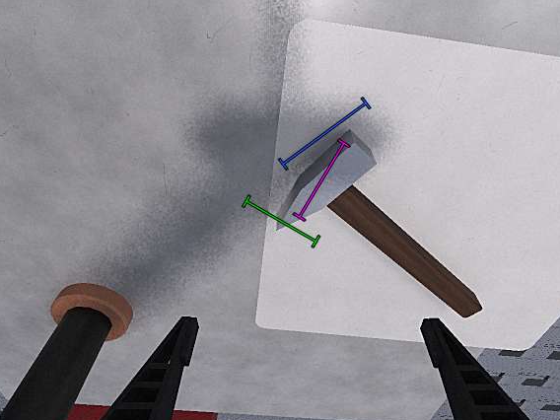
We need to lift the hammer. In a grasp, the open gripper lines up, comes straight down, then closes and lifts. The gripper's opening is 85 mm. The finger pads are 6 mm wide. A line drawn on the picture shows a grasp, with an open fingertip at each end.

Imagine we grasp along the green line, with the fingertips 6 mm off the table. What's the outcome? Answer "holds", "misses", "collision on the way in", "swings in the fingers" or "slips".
slips
